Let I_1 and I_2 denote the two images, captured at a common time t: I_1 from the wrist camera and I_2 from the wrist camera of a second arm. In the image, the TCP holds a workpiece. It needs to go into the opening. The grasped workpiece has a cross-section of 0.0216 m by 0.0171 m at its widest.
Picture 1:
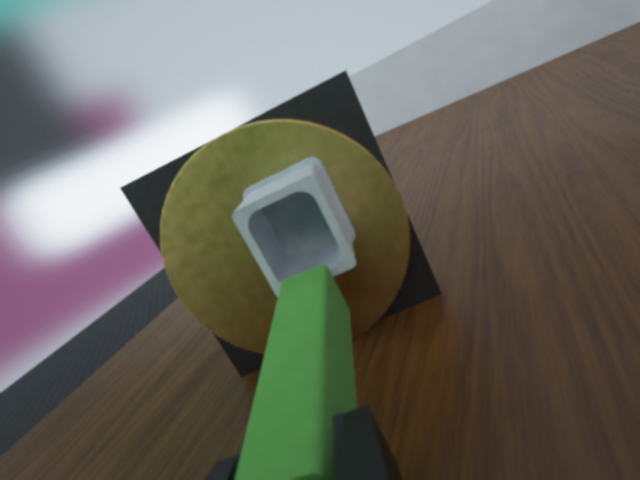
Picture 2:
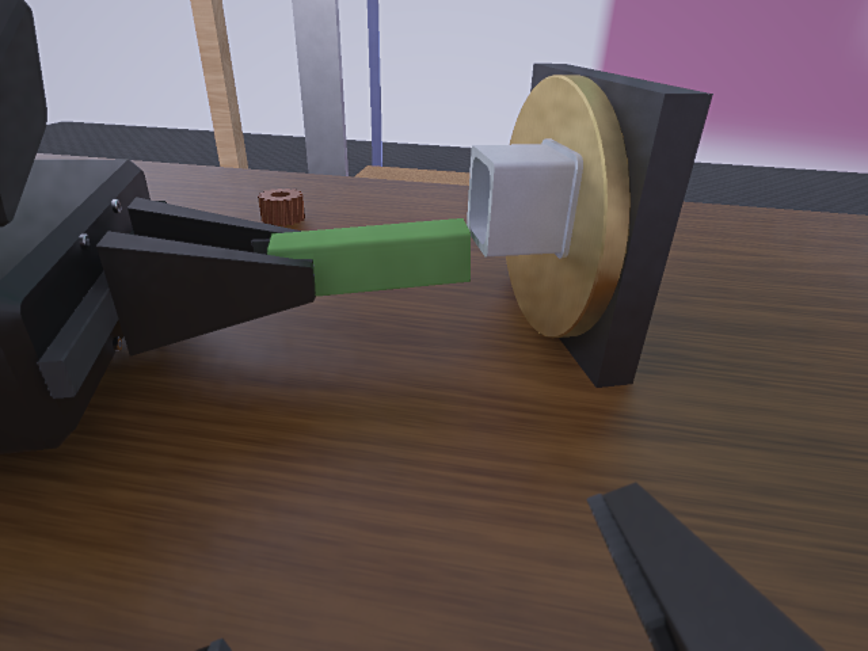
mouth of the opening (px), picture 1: (295, 240)
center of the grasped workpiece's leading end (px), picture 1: (316, 297)
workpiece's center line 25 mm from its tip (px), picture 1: (312, 343)
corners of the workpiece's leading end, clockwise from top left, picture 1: (279, 281), (325, 262), (351, 313), (307, 330)
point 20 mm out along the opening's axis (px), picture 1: (290, 262)
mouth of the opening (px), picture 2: (479, 200)
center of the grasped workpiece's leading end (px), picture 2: (466, 249)
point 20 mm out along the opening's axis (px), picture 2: (427, 202)
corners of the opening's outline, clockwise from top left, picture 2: (473, 153), (491, 170), (485, 248), (468, 226)
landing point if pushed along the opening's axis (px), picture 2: (473, 249)
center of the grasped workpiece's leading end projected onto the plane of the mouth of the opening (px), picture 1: (316, 293)
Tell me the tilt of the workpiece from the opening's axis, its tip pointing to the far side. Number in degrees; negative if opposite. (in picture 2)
-3.8
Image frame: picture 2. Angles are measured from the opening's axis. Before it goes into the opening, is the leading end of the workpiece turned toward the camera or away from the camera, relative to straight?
toward
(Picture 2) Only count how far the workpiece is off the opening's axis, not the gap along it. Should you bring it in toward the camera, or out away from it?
In toward the camera
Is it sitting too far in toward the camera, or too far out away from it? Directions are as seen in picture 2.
Too far out away from it
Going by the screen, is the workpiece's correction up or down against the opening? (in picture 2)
The correction is up on the screen.
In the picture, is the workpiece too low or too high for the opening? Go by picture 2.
It's too low in the picture.
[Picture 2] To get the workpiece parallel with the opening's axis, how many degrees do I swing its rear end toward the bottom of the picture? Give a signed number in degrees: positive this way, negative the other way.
-2.1
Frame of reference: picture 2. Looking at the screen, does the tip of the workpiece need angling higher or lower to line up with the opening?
Lower
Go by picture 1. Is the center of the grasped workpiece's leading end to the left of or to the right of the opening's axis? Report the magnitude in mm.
9 mm right
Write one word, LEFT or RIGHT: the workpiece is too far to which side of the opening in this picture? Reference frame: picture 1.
RIGHT
